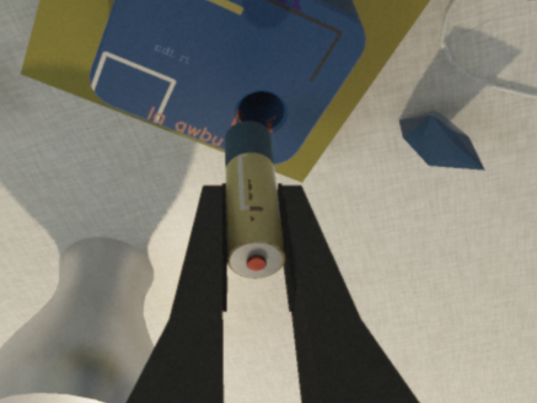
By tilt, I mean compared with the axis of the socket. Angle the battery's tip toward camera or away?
away
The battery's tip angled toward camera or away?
toward
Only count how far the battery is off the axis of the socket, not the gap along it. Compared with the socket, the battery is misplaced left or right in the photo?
Left
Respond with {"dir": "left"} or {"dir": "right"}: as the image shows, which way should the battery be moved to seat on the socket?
{"dir": "right"}
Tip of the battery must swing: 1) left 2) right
2
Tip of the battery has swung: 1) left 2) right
1
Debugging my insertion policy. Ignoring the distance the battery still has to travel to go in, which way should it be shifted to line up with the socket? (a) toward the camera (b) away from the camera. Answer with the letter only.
b
